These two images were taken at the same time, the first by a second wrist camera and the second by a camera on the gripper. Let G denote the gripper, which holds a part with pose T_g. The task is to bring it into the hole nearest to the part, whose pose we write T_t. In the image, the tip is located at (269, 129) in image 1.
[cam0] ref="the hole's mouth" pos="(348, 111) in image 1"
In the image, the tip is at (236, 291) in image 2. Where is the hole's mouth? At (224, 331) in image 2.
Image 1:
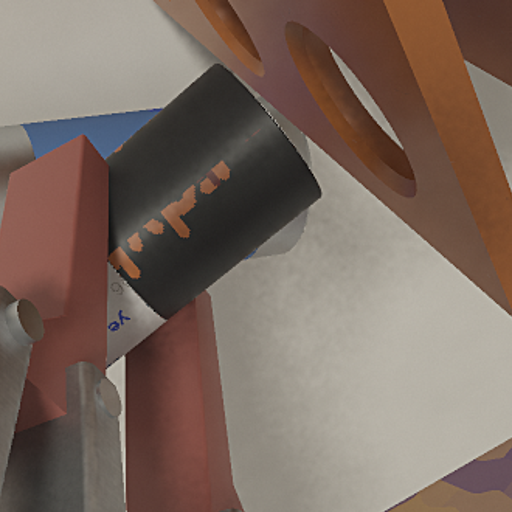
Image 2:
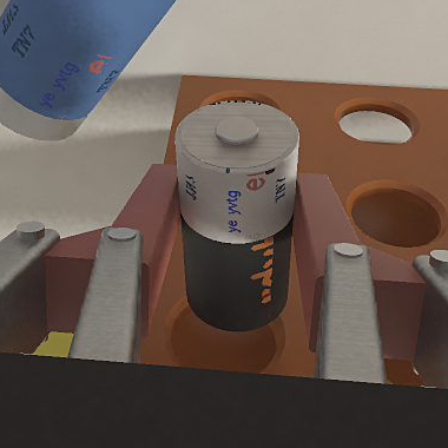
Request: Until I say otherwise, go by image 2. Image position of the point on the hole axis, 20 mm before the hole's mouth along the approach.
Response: (227, 279)

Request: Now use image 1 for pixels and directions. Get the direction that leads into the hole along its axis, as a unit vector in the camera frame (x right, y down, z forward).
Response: [0.79, -0.58, -0.20]

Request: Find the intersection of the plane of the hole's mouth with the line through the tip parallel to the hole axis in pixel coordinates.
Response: (325, 86)

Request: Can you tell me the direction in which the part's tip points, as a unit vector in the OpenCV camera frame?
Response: [0.76, -0.61, -0.23]

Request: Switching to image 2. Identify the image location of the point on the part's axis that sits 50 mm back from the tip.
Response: (236, 133)

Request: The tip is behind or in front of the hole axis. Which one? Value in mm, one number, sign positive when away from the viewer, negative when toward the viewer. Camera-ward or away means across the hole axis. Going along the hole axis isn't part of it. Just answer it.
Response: 5

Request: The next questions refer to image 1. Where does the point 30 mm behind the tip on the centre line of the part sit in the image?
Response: (118, 255)

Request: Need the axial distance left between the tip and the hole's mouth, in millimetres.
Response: 10 mm

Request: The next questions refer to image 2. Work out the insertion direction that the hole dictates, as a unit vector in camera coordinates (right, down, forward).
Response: [-0.01, 0.78, 0.62]

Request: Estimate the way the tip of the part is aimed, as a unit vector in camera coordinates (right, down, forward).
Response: [0.03, 0.78, 0.62]

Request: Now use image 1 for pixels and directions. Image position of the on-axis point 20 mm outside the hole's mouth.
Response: (237, 196)

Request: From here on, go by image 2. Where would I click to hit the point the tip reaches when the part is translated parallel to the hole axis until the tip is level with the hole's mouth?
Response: (235, 316)

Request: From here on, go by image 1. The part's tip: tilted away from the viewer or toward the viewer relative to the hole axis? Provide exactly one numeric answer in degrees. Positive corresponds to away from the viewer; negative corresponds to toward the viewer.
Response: -1.2

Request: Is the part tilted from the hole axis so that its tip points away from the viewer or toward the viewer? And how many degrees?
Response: Toward, 1.2 deg

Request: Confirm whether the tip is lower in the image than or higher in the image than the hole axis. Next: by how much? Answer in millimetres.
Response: Higher, 5 mm
